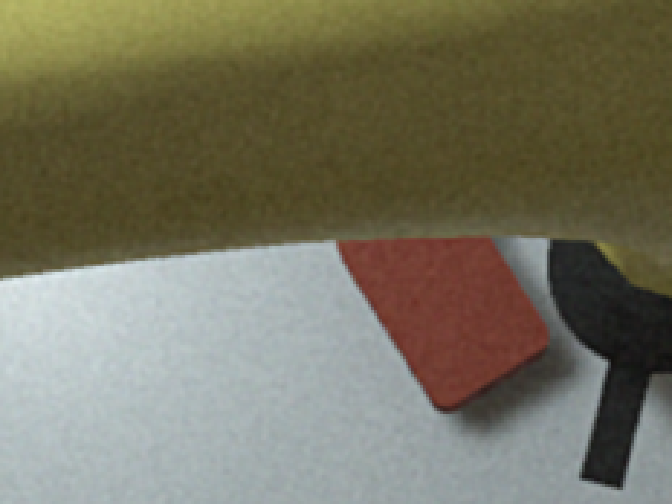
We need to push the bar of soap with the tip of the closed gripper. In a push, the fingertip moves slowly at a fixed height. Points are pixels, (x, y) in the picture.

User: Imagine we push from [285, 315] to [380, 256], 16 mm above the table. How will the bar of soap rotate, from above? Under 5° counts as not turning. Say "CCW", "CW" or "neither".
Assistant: CW
